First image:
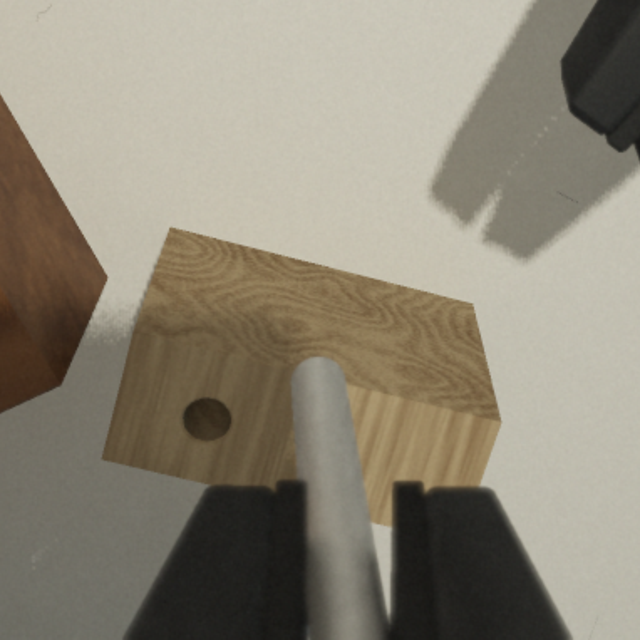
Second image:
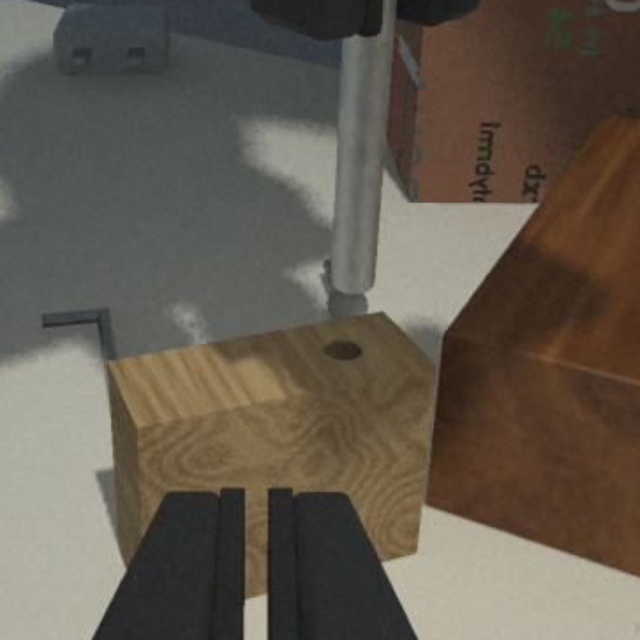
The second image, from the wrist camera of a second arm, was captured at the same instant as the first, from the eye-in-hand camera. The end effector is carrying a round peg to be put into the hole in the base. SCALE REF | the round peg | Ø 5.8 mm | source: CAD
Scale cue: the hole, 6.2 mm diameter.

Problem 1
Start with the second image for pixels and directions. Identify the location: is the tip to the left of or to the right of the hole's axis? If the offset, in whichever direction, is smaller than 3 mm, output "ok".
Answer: ok

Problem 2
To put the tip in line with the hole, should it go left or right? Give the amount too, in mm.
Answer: 0.9 mm left

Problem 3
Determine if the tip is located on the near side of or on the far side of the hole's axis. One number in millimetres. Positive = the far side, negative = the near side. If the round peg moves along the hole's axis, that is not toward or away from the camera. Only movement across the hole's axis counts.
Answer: -23.0

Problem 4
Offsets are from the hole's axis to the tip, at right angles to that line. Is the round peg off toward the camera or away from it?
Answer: toward

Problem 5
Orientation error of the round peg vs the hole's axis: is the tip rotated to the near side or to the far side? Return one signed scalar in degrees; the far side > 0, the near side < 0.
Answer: 6

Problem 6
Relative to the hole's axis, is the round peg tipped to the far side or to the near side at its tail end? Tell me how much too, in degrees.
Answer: 6 deg to the near side
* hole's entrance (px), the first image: [206, 420]
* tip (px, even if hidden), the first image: [318, 380]
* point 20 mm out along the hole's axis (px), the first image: [190, 505]
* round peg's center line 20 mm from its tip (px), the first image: [328, 463]
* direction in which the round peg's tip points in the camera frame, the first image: [-0.08, -0.24, 0.97]
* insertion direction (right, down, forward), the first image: [-0.02, -0.31, 0.95]
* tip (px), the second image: [352, 284]
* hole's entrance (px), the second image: [342, 348]
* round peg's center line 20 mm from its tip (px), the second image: [361, 147]
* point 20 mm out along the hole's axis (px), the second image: [348, 237]
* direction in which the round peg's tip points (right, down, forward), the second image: [-0.01, 0.85, 0.53]
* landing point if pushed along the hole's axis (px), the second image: [343, 434]
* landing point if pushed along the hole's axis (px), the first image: [320, 292]
